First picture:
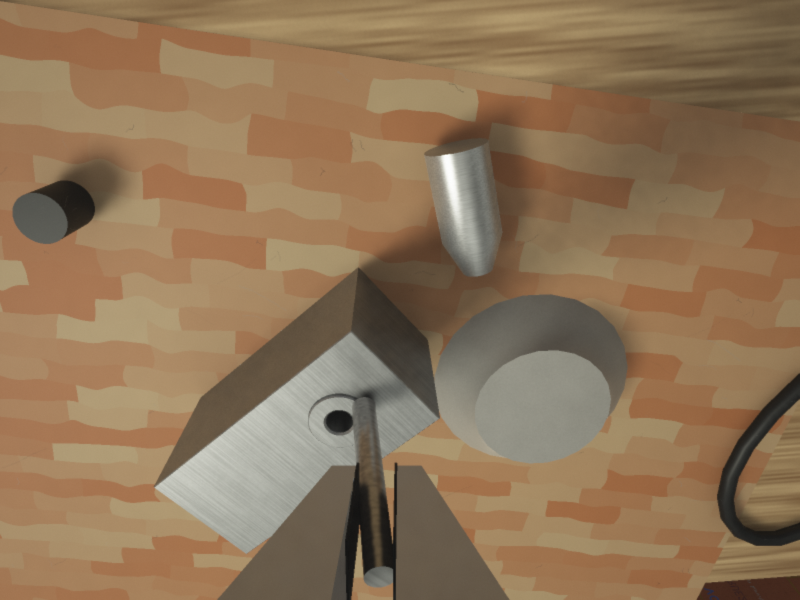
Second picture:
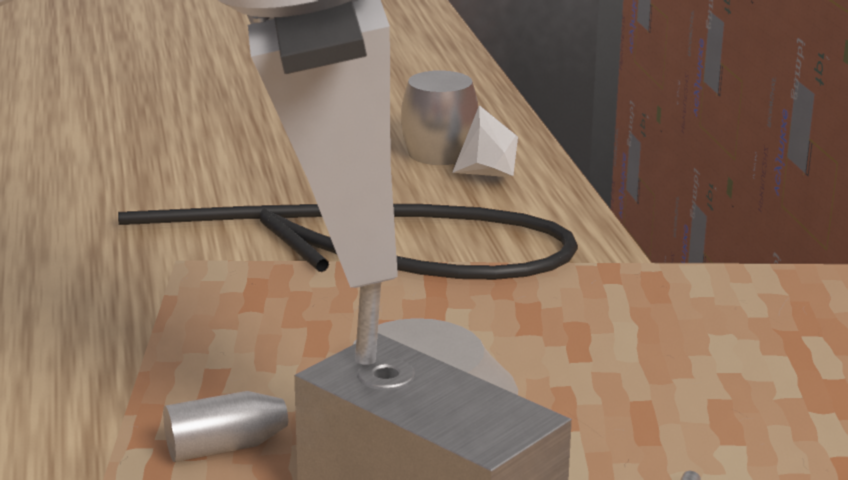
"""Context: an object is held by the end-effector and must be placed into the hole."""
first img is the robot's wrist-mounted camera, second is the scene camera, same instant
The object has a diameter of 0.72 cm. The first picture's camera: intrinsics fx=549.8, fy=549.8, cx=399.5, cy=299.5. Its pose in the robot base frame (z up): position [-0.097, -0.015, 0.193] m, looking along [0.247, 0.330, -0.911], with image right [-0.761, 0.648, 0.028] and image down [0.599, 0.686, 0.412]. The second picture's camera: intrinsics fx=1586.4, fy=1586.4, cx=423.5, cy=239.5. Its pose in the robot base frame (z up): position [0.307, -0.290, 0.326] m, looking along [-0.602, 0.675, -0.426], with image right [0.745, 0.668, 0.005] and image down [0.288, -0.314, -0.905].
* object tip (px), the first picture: x=363, y=406
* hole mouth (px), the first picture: x=339, y=422
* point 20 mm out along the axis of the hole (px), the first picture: x=334, y=467
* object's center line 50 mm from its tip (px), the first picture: x=377, y=551
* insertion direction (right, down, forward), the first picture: [-0.03, -0.41, 0.91]
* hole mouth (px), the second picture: x=386, y=371
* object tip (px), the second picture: x=365, y=360
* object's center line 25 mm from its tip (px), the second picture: x=370, y=293
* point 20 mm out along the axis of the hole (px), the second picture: x=385, y=320
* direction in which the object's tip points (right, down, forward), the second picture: [-0.08, 0.94, 0.33]
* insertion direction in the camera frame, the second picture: [-0.01, 0.90, 0.43]
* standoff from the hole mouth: 0.6 mm
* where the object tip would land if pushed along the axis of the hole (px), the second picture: x=365, y=361
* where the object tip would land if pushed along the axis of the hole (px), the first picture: x=363, y=405

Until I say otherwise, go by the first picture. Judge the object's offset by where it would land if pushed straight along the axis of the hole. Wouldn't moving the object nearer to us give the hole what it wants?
No

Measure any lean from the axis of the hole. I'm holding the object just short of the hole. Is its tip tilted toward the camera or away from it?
Toward the camera.

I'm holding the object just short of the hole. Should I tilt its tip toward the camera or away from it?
Away from the camera.

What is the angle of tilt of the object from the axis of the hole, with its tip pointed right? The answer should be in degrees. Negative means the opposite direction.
-6

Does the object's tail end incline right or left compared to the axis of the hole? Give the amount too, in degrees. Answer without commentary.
right, 6°

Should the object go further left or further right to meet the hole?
left

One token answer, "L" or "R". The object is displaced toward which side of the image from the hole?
R
